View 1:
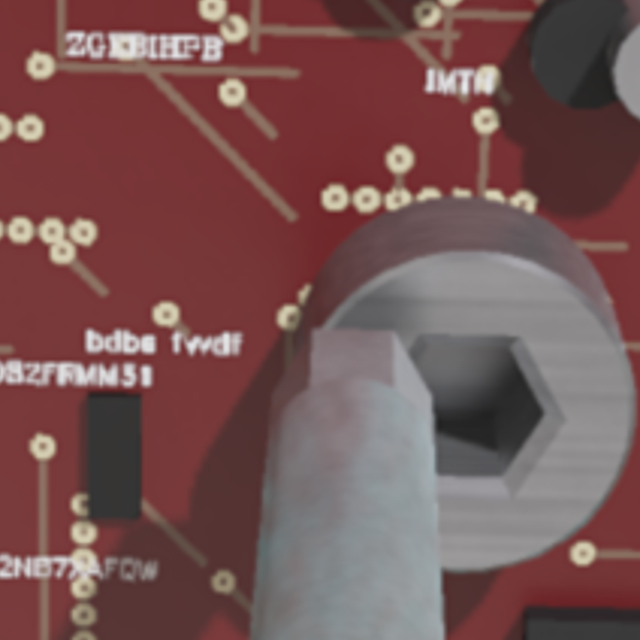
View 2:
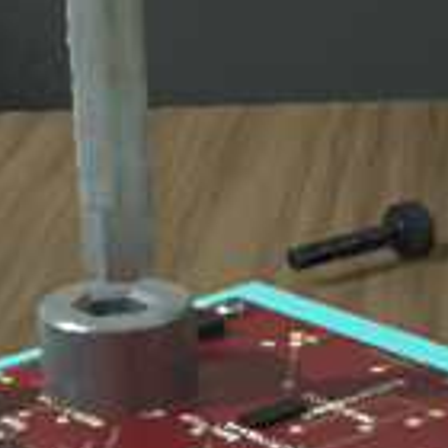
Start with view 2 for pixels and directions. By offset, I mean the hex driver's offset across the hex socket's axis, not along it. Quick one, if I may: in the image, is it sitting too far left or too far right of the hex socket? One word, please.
right
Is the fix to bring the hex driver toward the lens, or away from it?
Away from the lens, 8 mm.
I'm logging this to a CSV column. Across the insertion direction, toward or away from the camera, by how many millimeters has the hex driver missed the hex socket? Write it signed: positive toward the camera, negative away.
8
